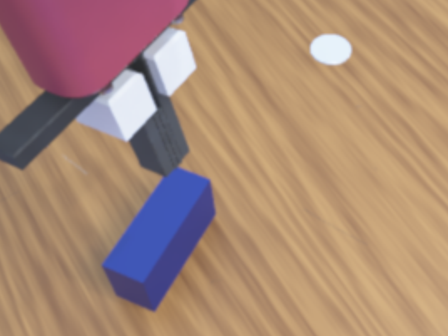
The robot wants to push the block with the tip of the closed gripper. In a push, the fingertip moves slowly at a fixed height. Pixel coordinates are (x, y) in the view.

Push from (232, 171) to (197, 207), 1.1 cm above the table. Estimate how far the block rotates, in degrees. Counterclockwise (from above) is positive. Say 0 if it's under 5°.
0
